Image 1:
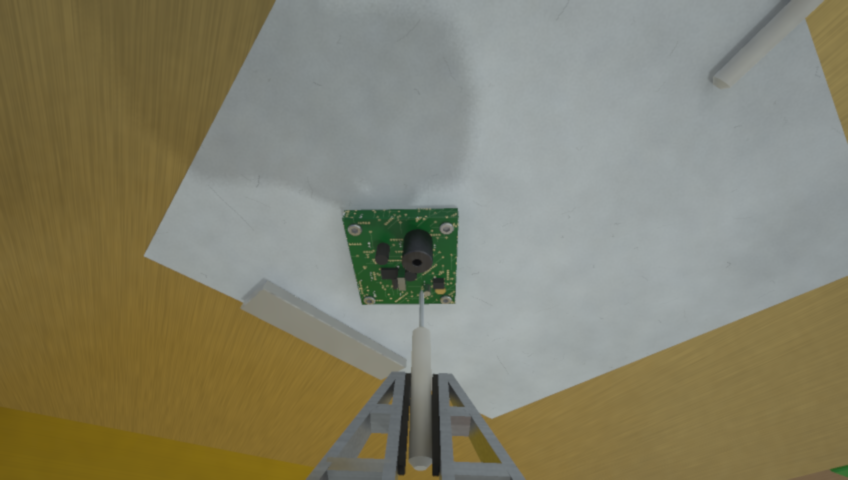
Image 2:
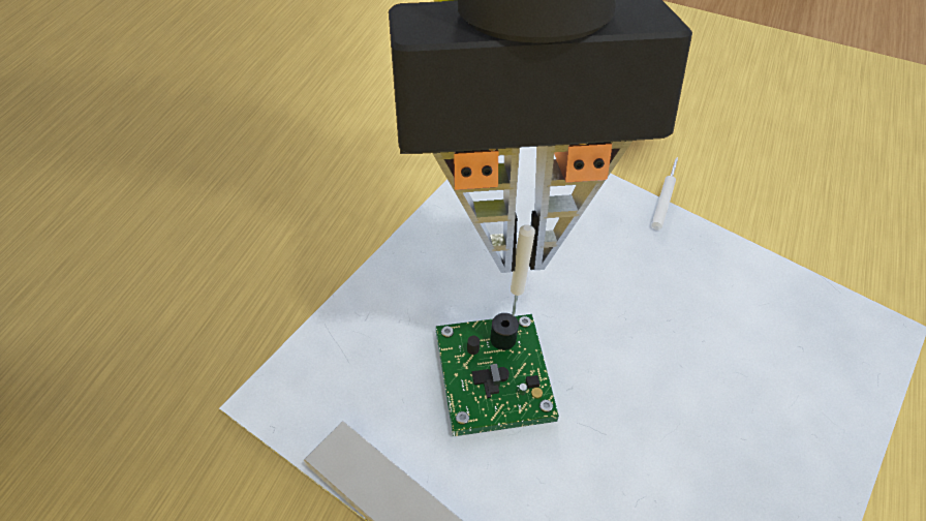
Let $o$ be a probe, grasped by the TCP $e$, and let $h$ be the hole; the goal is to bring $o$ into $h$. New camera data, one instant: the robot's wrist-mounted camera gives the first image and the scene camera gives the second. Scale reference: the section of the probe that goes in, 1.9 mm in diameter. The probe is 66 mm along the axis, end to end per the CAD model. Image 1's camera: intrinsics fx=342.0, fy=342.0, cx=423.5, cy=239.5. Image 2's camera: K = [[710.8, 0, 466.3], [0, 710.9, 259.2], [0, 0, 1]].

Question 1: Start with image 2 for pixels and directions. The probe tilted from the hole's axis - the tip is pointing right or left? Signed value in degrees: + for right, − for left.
0

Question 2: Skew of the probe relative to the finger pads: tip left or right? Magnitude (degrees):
1° left

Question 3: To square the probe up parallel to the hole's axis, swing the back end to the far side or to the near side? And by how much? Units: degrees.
2° to the near side

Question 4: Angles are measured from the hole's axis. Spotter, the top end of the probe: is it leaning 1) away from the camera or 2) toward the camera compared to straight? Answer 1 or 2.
1

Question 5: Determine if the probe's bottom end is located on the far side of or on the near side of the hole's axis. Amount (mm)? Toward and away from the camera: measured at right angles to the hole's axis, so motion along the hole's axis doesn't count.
3.0 mm to the near side

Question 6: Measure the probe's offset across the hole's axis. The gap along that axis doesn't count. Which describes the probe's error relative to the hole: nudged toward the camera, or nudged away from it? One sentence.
It's nudged toward the camera.

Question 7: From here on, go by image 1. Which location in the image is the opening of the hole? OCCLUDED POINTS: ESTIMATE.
(417, 262)

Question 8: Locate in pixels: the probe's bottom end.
(421, 289)

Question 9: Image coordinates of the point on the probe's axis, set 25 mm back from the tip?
(421, 339)

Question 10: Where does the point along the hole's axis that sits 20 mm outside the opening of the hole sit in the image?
(415, 297)

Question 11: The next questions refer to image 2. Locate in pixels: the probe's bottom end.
(512, 316)

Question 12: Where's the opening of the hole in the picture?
(505, 323)

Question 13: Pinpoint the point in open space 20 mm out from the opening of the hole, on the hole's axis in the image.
(508, 301)

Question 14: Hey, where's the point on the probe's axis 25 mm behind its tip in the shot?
(517, 286)

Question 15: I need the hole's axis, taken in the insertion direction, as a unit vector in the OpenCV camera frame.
[-0.03, 0.60, 0.80]

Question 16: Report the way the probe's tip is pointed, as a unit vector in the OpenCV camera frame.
[-0.04, 0.63, 0.77]

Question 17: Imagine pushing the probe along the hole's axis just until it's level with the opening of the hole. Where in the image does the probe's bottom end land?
(511, 329)

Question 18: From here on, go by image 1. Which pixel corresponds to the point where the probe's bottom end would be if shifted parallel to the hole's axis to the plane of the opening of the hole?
(422, 269)

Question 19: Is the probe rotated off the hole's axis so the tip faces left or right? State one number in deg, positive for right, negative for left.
-1

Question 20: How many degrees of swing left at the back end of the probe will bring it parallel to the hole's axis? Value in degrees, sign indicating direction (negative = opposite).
+1

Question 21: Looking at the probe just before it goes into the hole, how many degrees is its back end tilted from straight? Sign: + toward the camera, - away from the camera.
+2°

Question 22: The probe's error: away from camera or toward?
Away from the camera.

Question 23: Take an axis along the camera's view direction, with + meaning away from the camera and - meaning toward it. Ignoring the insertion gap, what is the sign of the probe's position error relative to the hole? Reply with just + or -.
+
